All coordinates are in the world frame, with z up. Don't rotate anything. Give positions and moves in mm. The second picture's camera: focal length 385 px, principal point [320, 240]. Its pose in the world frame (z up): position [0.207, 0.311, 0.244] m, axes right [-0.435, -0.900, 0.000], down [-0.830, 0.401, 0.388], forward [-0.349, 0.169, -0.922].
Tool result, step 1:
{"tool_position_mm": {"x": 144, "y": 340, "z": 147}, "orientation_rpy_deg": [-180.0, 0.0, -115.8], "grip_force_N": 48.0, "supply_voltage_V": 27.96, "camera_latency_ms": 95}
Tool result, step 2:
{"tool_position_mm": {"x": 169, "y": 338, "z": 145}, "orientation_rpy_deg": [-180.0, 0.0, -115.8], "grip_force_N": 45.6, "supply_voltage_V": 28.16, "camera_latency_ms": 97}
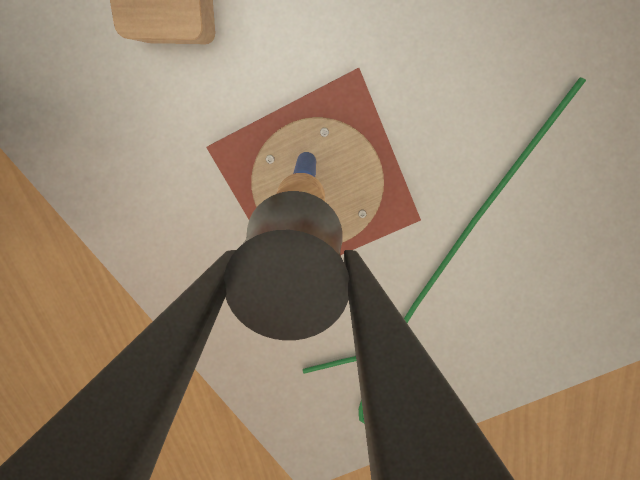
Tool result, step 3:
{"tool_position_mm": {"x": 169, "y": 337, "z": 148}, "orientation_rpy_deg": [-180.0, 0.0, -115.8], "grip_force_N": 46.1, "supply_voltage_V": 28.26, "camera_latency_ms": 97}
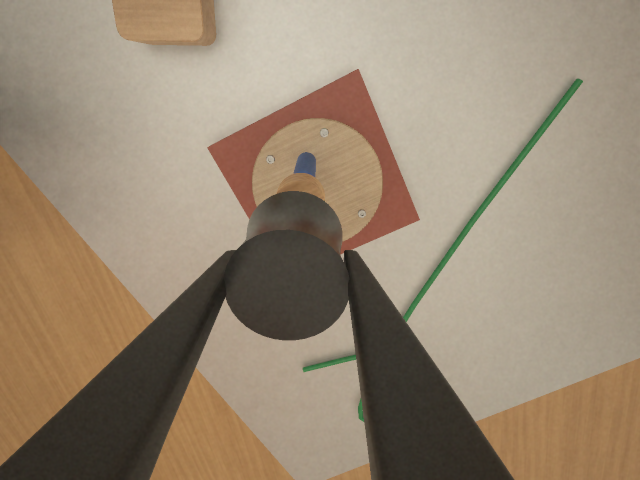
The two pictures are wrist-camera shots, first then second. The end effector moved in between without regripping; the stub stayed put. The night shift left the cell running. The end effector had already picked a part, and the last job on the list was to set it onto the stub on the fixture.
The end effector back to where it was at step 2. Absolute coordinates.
{"x": 169, "y": 338, "z": 145}
